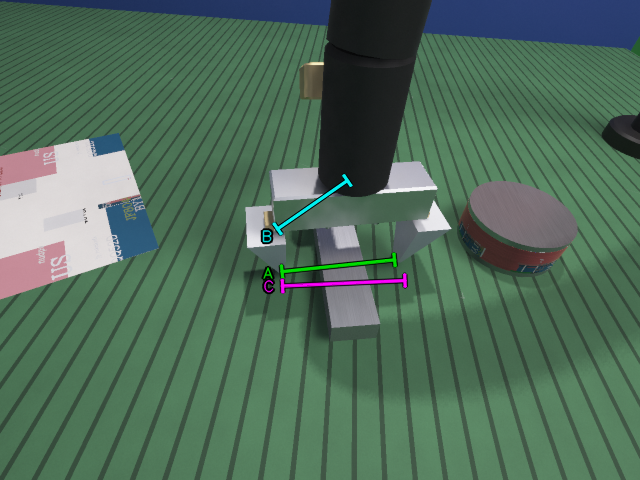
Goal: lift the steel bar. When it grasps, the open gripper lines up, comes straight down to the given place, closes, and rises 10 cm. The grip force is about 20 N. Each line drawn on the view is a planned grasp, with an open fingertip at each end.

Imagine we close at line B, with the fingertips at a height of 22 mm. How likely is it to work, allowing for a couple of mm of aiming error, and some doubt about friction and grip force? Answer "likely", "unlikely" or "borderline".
unlikely
